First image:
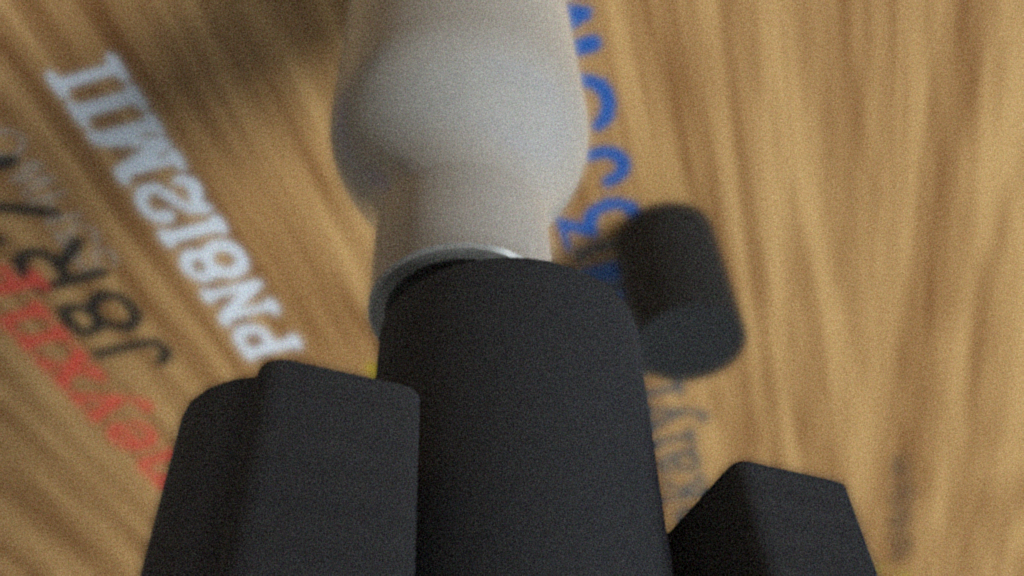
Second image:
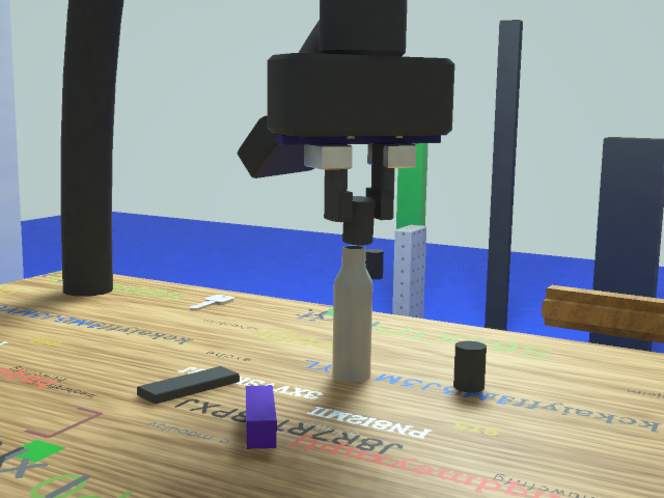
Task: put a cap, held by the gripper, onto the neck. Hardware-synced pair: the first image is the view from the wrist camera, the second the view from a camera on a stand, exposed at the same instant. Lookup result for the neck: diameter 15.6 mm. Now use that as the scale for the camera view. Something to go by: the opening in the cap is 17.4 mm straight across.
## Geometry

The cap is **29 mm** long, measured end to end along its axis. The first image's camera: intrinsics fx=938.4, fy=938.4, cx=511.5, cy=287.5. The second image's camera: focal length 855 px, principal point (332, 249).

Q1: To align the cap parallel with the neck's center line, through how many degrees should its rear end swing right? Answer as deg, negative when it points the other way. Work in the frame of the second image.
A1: -2
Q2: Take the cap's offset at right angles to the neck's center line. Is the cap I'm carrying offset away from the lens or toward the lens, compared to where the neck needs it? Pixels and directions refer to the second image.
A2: It's offset away from the lens.
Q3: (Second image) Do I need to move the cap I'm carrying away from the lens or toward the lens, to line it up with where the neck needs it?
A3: I need to move it toward the lens.
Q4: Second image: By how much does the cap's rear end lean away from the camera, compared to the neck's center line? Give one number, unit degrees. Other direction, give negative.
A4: -4
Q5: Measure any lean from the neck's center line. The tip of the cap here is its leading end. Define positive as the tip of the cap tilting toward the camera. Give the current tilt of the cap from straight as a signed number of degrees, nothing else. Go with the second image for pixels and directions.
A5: -4
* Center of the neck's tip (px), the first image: (463, 317)
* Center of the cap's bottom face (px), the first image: (508, 345)
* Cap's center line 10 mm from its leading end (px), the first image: (511, 453)
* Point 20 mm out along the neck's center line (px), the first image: (466, 531)
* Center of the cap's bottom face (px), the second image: (357, 241)
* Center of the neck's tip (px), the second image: (354, 247)
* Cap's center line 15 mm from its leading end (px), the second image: (358, 219)
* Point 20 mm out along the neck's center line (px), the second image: (354, 217)
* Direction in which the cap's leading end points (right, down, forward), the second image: [-0.05, 0.97, 0.24]
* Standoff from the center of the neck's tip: 3.5 mm
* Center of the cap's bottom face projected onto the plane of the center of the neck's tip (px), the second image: (357, 246)
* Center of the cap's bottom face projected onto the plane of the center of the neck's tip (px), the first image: (506, 314)
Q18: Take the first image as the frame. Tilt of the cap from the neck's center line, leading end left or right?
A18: Right
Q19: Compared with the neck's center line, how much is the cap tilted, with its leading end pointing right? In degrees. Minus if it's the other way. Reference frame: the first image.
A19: 2
